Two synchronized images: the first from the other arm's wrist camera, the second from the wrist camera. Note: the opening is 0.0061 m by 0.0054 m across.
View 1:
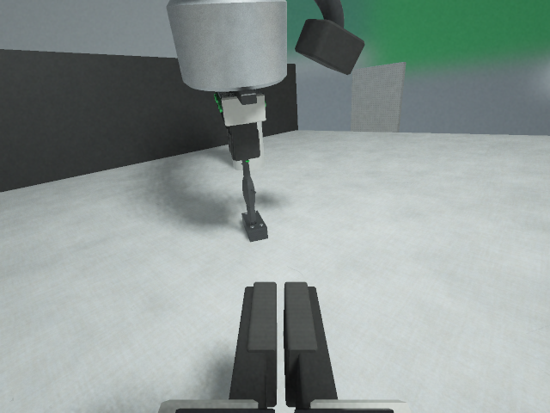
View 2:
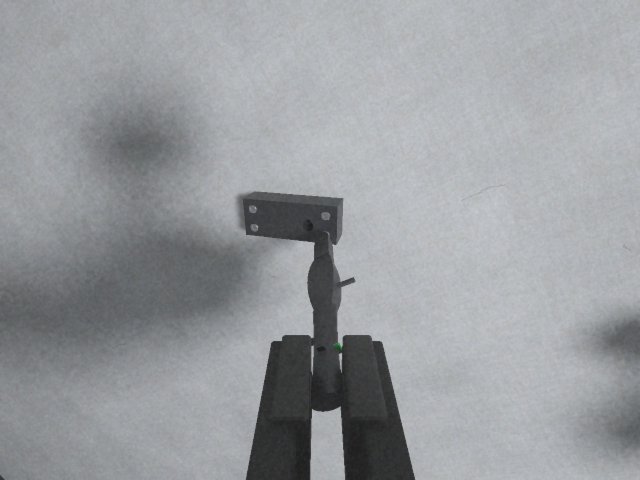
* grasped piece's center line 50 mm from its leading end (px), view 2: x=324, y=297
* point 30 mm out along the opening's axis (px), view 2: x=286, y=251
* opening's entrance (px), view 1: x=253, y=223
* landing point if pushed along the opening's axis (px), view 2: x=325, y=233
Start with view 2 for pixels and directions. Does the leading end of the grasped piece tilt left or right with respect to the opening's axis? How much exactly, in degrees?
left, 15°
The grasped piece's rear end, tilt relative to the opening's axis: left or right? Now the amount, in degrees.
right, 15°
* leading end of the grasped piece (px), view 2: x=323, y=236
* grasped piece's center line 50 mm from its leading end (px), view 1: x=247, y=183
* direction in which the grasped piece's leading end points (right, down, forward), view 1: [0.03, 0.80, 0.60]
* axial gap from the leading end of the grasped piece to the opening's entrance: 3.6 mm
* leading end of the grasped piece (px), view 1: x=252, y=224
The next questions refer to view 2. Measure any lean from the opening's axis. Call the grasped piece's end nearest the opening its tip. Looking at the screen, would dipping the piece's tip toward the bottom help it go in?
Yes
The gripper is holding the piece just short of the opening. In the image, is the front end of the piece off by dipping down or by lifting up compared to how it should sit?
up
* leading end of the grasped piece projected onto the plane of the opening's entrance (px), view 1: x=252, y=227
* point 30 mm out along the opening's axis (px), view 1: x=250, y=197
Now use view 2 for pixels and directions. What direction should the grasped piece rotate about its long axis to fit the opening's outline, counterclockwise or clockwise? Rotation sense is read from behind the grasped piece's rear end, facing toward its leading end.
clockwise
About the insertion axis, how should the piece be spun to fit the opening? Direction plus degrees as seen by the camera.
CW 24°
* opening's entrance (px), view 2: x=308, y=226
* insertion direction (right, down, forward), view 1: [0.08, 0.92, 0.38]
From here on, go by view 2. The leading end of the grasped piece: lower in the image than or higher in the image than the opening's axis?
lower
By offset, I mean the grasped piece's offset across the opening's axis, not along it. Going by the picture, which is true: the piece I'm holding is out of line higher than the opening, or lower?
lower
